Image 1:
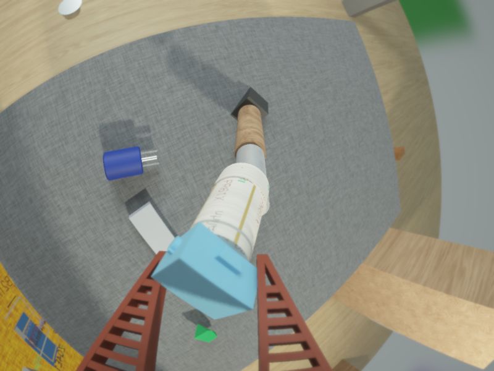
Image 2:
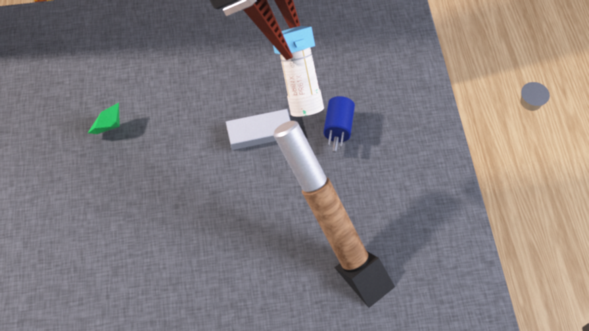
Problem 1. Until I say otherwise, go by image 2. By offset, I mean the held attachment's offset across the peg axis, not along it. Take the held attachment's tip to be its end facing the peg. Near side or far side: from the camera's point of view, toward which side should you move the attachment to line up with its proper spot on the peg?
Far side
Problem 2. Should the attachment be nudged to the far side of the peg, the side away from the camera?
Yes
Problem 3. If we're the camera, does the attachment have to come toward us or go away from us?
away from us
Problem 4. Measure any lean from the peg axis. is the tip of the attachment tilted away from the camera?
no
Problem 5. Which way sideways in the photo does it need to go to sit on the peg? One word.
left
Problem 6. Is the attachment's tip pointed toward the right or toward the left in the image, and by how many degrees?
Toward the left, 15.0°
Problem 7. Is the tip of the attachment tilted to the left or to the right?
The tip is tilted to the left.
